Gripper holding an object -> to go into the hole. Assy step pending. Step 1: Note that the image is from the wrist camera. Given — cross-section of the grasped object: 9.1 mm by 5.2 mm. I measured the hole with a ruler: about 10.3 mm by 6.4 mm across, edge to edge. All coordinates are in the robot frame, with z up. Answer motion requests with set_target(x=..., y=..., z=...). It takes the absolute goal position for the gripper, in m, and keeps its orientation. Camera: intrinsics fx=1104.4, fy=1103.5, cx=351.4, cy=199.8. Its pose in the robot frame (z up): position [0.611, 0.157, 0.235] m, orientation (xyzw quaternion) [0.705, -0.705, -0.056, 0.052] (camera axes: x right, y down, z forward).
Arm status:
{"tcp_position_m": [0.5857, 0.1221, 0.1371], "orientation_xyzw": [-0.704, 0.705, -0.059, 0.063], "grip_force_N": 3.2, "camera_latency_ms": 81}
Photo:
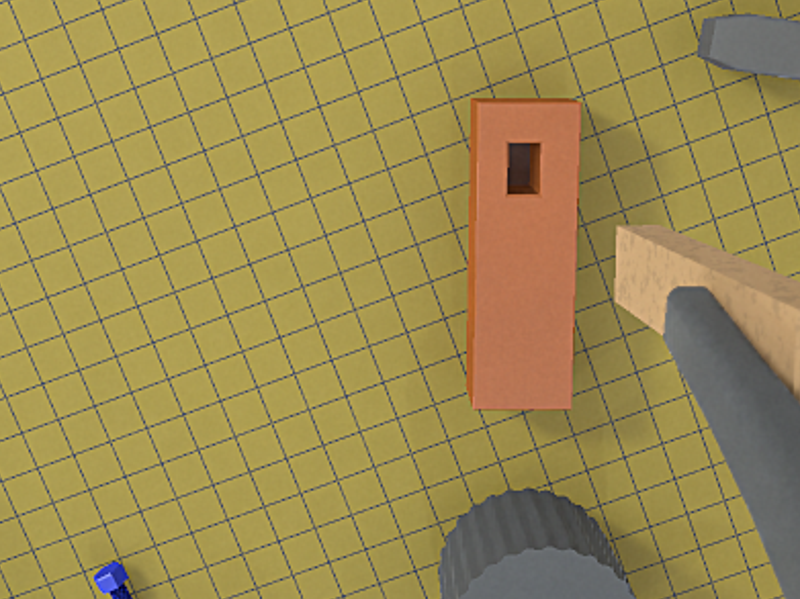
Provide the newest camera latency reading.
81 ms
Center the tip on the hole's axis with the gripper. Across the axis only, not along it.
set_target(x=0.5857, y=0.1221, z=0.1371)
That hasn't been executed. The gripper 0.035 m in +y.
set_target(x=0.5857, y=0.1571, z=0.1371)
